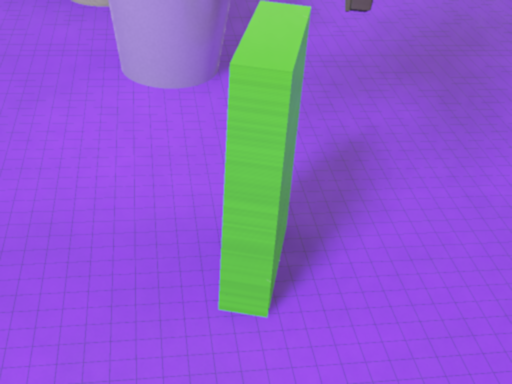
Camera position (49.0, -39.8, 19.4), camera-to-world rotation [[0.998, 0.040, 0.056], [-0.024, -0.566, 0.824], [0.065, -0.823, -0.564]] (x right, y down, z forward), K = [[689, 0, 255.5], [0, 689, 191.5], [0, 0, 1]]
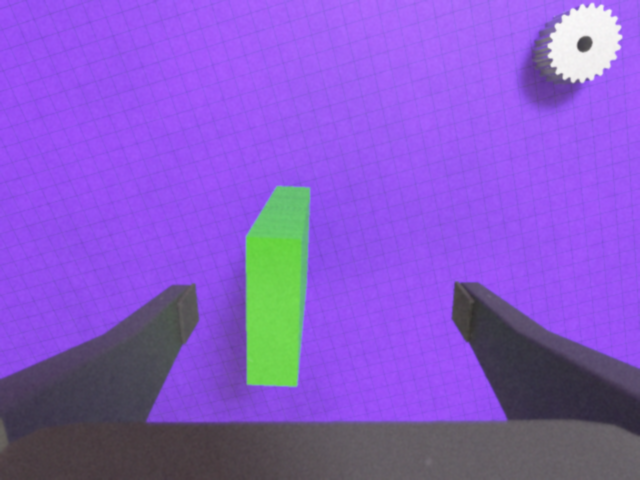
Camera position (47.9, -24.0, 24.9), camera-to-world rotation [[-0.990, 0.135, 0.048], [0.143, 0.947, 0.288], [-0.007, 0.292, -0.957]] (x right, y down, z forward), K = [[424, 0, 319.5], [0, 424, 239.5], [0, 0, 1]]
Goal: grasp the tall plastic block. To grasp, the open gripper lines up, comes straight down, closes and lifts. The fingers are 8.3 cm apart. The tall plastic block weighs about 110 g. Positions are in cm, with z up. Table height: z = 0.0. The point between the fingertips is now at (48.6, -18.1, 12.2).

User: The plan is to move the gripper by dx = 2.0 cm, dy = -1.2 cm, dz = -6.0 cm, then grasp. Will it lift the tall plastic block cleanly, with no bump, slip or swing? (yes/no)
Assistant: yes

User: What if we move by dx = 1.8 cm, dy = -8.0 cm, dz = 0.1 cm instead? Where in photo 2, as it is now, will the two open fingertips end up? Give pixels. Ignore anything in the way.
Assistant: (65, 44) and (370, 40)

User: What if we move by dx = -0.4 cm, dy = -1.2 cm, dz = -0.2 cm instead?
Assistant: (202, 265) and (460, 263)
